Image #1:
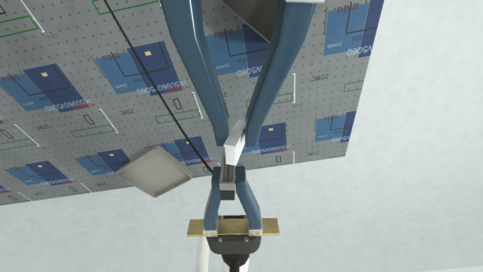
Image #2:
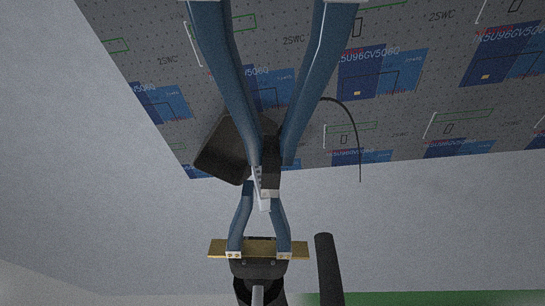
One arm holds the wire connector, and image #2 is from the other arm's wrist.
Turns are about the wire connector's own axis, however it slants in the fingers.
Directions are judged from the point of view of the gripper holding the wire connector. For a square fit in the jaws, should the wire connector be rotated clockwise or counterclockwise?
Counterclockwise
